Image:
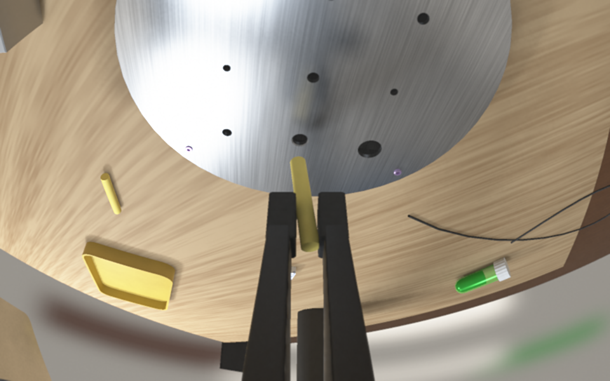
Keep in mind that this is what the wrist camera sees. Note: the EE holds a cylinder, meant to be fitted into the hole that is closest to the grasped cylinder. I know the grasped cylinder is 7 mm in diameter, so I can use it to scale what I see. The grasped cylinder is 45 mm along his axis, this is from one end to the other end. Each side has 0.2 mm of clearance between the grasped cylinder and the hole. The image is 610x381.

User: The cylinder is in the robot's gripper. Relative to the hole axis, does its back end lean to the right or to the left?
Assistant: Right

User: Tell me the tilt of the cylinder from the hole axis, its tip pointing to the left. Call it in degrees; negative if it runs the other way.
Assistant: 7

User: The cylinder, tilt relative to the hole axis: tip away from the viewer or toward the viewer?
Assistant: Away

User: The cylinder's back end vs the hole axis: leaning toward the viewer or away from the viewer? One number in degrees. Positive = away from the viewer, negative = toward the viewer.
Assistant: -4
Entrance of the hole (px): [300, 140]
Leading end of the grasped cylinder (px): [297, 162]
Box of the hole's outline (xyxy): [292, 134, 307, 145]
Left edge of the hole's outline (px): [292, 140]
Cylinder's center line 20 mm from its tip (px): [302, 195]
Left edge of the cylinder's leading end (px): [290, 162]
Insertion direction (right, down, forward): [0.00, -0.79, 0.62]
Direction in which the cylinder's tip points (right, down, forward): [-0.12, -0.74, 0.66]

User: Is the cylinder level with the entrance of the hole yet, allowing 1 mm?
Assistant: No
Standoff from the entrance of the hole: 14.5 mm
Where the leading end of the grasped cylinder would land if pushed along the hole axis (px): [298, 140]
